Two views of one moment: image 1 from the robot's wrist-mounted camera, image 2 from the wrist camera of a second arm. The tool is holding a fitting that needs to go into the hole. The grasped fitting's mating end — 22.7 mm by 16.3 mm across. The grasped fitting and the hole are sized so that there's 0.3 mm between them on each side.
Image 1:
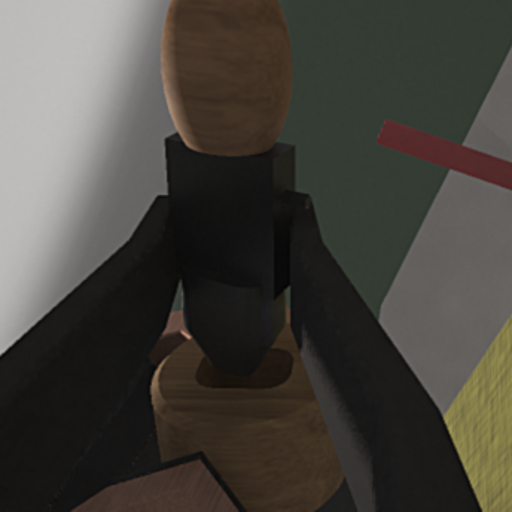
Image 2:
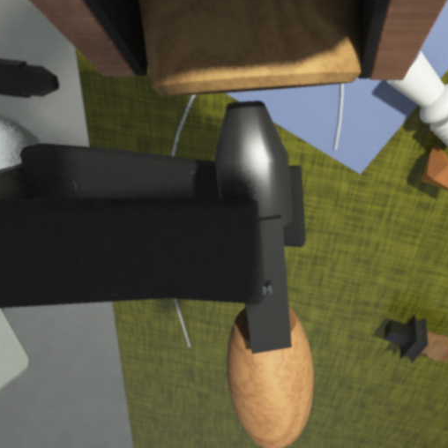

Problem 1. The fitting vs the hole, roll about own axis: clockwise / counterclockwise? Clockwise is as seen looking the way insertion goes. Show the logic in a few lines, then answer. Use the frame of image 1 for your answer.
Across its tip, its midline runs from (216,357) to (256,370)
Matched to the hole, that would run from (212,361) to (259,365)
So it's rolled about 21° clockwise
Answer: Clockwise
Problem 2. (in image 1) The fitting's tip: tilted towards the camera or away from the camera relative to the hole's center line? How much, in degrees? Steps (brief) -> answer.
If it were straight, the fitting would be seen about 57° from end-on
It's seen about 54° from end-on
Its back end leans 57 - 54 = 3° towards the camera, so its tip points away from the camera
Answer: 3° away
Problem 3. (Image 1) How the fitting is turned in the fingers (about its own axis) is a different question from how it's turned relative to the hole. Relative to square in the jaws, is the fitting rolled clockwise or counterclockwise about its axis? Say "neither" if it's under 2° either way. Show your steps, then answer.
Across its tip, its midline runs from (216,357) to (256,370)
Square in the fingers, that would run from (212,363) to (259,363)
So it's rolled about 28° clockwise
Answer: Clockwise
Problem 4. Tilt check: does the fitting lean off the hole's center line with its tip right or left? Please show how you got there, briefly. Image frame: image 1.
Tip at (235,363)
50 mm back along its center line: (229,167)
If it were straight, that would be at (215,165)
The difference has a component of 14.5 px right
At about 4.68 px/mm, that's 14.5 / 4.68 = 3.1 mm
Its back end leans asin(3.1 / 50) = 4° that way, so its tip points left
Answer: Left
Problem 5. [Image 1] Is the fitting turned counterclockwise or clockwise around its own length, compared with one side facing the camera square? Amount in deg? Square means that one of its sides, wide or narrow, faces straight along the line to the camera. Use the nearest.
33° clockwise
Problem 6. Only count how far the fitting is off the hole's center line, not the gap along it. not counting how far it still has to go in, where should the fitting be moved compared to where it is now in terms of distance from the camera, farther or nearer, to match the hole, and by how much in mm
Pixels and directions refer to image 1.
farther, 2.3 mm
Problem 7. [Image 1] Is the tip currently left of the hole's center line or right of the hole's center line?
Left
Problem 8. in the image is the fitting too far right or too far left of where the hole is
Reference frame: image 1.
too far left
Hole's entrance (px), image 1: (245,367)
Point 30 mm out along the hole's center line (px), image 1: (233,255)
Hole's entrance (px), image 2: (257,89)
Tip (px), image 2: (245,103)
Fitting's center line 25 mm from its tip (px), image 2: (255,208)
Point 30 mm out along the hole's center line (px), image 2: (269,216)
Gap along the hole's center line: 2.9 mm
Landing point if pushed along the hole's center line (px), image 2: (244,90)
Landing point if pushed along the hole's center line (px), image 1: (237,374)
